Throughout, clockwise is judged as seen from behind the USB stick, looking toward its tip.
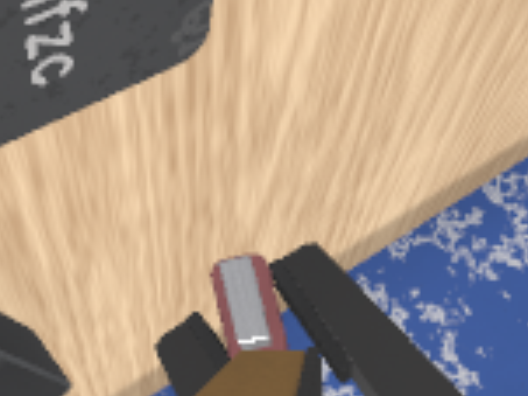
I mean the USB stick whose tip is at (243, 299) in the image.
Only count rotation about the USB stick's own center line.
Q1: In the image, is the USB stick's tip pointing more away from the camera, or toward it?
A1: Toward
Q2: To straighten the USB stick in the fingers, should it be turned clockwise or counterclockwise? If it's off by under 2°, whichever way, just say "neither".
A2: Clockwise
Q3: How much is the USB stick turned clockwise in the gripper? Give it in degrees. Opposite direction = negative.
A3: -20
